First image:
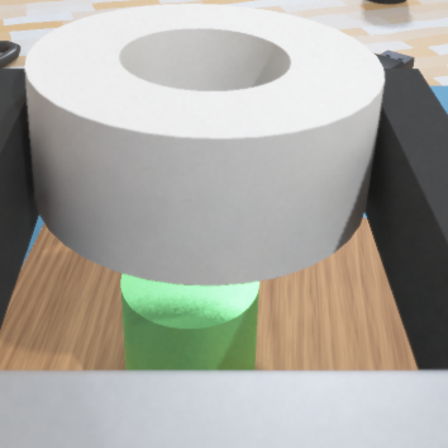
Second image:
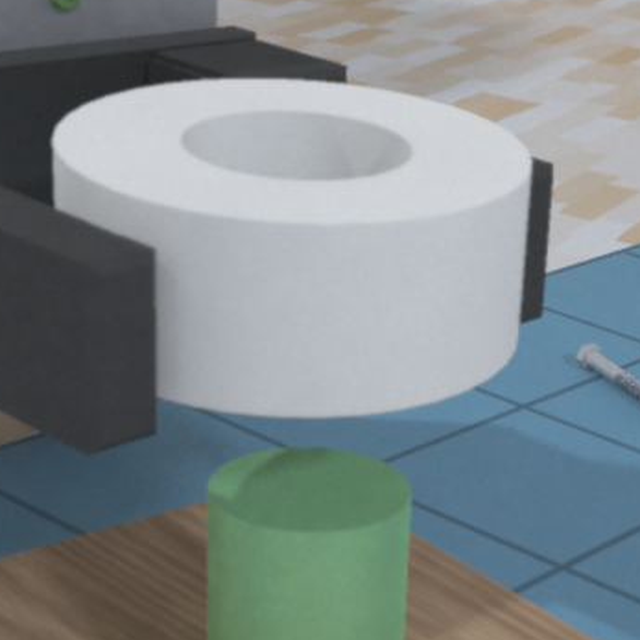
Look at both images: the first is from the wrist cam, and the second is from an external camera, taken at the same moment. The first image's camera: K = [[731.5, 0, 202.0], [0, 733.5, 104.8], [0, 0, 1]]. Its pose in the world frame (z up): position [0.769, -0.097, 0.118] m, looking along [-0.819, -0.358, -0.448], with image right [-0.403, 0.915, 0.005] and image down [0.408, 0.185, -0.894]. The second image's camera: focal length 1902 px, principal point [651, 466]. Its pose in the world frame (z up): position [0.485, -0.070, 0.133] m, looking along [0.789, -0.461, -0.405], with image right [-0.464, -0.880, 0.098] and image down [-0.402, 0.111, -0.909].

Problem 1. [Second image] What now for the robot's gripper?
Swing the held spacer's upper end 2 deg away from the camera, pivoting on its bottom. Shift the held spacer 2.4 mm right. Then slide it straight on.
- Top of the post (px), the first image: [190, 279]
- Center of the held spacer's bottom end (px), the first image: [200, 182]
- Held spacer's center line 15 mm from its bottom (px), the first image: [203, 94]
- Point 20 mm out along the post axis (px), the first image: [189, 179]
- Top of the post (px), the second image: [310, 487]
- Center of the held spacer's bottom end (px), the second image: [293, 323]
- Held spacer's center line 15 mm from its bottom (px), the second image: [296, 197]
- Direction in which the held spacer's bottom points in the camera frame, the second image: [-0.10, 0.89, 0.44]
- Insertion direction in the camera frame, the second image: [-0.10, 0.91, 0.41]
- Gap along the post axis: 20.5 mm
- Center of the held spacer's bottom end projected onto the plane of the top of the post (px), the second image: [289, 487]
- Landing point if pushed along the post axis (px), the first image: [200, 285]

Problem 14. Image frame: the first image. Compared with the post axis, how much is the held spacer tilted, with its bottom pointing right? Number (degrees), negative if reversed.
-1

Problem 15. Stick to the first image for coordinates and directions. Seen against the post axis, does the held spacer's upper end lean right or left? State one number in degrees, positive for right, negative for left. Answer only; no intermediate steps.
1

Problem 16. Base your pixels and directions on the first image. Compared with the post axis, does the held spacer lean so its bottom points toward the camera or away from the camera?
Toward

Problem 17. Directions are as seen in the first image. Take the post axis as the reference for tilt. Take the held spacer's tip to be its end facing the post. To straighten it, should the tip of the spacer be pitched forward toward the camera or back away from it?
The tip should be pitched back away from the camera.
